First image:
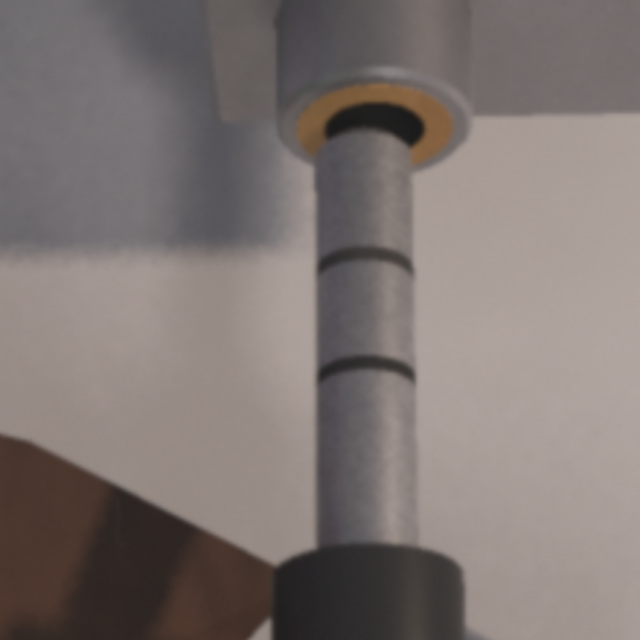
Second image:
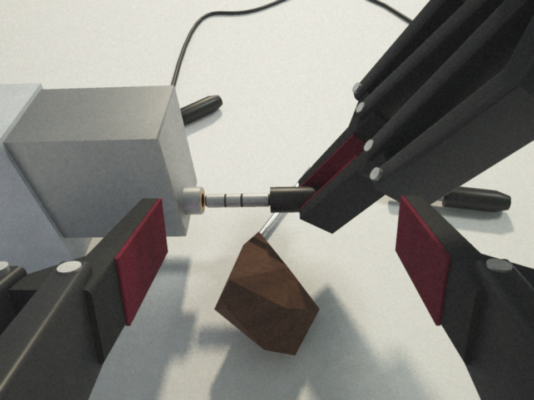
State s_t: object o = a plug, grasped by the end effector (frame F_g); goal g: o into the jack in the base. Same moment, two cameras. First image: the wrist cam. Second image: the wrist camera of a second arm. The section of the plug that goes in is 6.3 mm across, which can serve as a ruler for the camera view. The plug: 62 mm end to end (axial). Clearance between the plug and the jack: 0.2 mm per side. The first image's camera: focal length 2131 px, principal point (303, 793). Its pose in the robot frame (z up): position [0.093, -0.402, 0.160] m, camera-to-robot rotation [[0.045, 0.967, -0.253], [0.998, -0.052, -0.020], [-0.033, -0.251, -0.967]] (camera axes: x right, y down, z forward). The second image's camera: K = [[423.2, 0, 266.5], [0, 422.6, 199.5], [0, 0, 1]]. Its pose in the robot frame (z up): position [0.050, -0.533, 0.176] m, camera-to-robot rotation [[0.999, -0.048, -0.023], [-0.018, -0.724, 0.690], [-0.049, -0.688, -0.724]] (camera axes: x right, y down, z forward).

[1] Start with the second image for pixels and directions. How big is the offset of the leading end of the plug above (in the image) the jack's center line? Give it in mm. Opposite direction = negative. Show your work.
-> Tip at (205, 201), jack at (202, 200)
Gap along the axis ≈ 1.5 mm
Pushed straight in, it lands at (202, 201)
Its miss has a component of 0.5 px down in the image
Scale that way ≈ 2.16 px/mm
Offset = 0.5 / 2.16 = 0.2 mm
Final answer: -0.2
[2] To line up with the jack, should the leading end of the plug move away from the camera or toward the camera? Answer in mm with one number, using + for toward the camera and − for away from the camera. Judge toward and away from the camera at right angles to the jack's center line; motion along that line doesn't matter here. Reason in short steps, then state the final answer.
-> The second image: tip at (205, 201), jack at (202, 200)
The first image: tip at (363, 145), jack at (374, 129)
Let g be the gap along the axis, d the offset away from the second image's camera, and s the offset downward in the second image
s ≈ 0.2 mm
In the second image it looks 1.3 mm out along the axis: 0.98 g + 0.2 d = 1.3
In the first image it looks -0.8 mm across the axis (right is positive): 0.69 d - 0.73 s = -0.8
Solving: g = 1.5 mm, d = -0.9 mm
Final answer: -0.9
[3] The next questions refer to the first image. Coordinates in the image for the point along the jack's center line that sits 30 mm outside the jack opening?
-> (379, 557)
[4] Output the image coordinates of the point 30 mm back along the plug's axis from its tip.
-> (367, 577)
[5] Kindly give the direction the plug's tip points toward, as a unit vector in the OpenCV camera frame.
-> [0.00, -0.97, 0.25]
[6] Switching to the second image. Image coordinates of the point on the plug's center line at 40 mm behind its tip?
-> (292, 199)
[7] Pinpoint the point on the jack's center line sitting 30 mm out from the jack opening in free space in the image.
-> (267, 199)
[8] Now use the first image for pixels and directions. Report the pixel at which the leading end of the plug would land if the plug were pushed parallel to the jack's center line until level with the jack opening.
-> (362, 126)
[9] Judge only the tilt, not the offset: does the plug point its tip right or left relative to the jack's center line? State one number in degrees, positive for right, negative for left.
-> 0
